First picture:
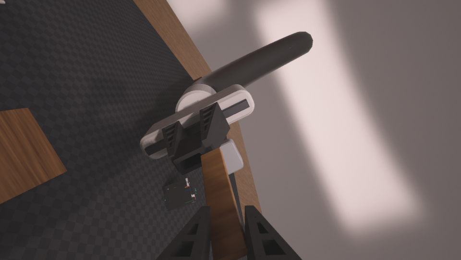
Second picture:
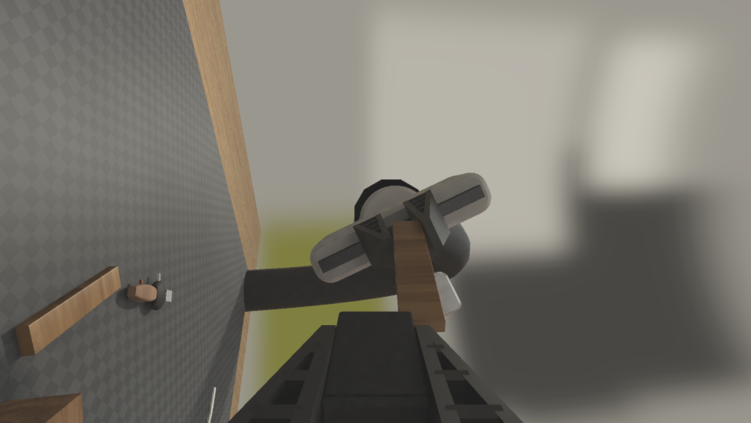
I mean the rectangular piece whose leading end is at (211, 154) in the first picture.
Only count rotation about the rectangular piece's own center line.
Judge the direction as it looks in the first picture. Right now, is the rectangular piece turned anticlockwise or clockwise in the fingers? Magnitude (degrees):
anticlockwise, 21.7°
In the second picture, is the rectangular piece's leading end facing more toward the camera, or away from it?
toward
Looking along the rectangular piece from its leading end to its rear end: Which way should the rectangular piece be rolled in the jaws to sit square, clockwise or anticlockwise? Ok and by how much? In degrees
anticlockwise, 21.7°
